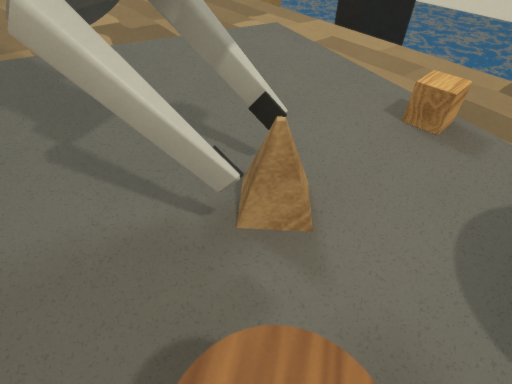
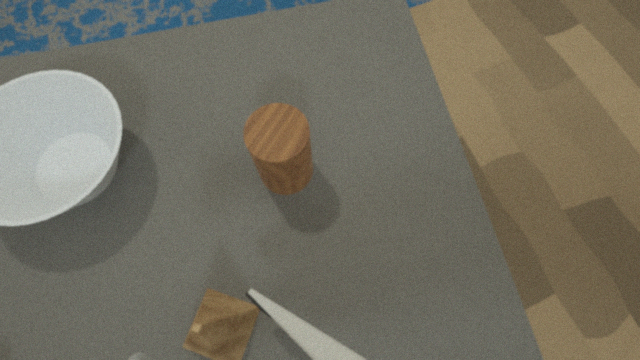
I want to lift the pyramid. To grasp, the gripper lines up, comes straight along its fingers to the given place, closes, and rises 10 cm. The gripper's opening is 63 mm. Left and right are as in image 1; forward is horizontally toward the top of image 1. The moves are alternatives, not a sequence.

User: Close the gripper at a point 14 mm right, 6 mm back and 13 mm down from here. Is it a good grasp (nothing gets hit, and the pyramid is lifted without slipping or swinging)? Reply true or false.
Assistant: true

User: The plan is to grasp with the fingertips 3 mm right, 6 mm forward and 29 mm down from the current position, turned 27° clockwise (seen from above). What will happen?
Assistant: It slips out as the fingers close.

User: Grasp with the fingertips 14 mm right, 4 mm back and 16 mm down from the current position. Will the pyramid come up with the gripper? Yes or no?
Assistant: Yes

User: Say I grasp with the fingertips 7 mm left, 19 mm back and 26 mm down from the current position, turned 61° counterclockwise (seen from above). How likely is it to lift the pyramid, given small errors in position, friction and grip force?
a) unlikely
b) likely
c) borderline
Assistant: a

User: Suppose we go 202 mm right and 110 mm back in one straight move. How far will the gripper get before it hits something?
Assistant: About 151 mm

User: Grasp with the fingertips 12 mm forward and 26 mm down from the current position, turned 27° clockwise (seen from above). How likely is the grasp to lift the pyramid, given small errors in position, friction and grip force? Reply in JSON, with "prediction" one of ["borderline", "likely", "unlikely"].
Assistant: {"prediction": "unlikely"}

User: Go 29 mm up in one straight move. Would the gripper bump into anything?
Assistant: No.

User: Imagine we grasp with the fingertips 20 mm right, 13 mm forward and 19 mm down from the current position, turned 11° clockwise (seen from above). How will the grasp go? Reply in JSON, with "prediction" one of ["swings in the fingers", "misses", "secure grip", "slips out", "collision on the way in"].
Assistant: {"prediction": "collision on the way in"}

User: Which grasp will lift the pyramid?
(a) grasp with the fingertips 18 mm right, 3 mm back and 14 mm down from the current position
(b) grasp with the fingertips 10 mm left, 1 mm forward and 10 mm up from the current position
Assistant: (a)

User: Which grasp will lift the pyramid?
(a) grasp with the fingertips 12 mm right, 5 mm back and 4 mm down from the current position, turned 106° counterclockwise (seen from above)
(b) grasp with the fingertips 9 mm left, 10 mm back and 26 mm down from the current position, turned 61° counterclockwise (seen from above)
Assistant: (a)

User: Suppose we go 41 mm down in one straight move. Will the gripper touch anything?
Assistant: Yes
